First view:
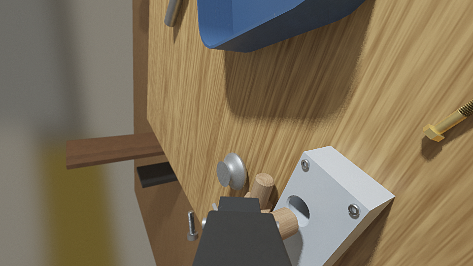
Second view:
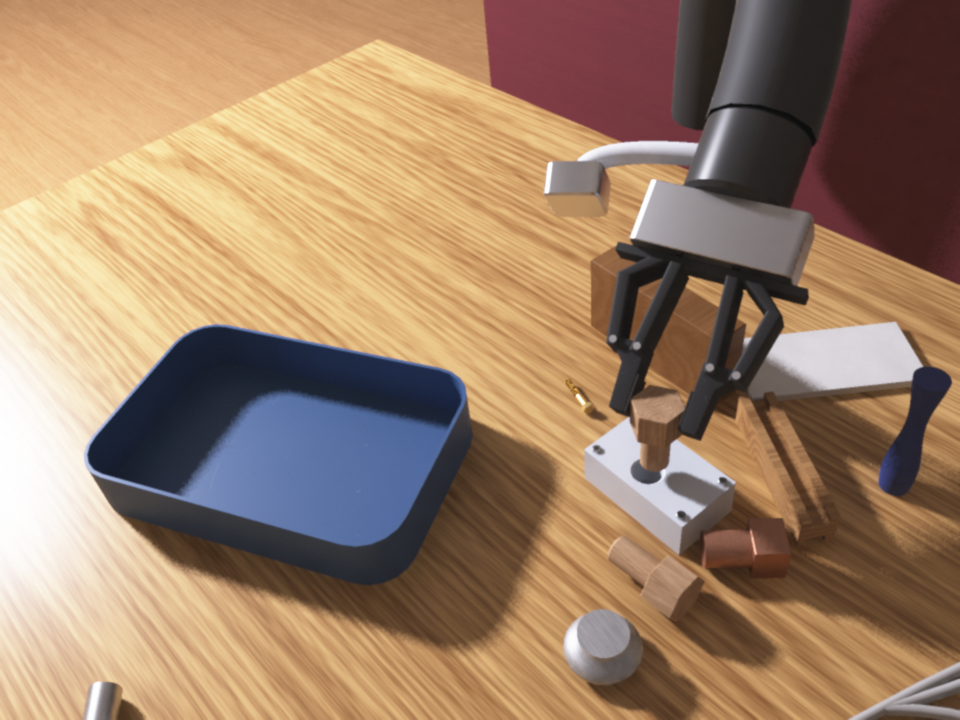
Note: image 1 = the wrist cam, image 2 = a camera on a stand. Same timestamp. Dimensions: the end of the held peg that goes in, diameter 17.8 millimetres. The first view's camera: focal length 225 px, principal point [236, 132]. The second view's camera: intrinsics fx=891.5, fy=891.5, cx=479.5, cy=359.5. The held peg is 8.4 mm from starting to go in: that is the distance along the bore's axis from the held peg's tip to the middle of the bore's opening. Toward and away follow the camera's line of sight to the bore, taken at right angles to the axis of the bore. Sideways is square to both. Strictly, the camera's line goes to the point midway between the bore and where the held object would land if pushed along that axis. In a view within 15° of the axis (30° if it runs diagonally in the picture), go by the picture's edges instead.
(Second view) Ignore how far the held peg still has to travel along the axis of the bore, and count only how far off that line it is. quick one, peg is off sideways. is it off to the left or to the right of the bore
to the right
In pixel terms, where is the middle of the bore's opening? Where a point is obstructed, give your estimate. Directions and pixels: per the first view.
[297, 210]
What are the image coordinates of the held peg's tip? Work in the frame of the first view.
[289, 220]
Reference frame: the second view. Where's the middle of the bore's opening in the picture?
[647, 471]
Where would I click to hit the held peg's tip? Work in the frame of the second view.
[654, 462]
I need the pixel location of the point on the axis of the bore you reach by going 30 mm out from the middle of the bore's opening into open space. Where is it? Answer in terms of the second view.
[649, 439]
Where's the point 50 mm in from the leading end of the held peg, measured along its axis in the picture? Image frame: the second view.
[658, 406]
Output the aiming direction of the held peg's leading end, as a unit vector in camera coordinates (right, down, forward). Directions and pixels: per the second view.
[0.09, 0.72, 0.69]
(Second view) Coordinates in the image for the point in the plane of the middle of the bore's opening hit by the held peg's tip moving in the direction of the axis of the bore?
[653, 470]
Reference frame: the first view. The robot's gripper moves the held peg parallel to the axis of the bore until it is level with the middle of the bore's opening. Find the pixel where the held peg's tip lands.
[298, 216]
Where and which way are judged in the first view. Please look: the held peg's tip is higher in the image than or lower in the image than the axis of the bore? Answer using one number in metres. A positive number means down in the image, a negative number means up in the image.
0.003
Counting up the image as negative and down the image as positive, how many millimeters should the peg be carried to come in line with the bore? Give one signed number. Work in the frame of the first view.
-3 mm
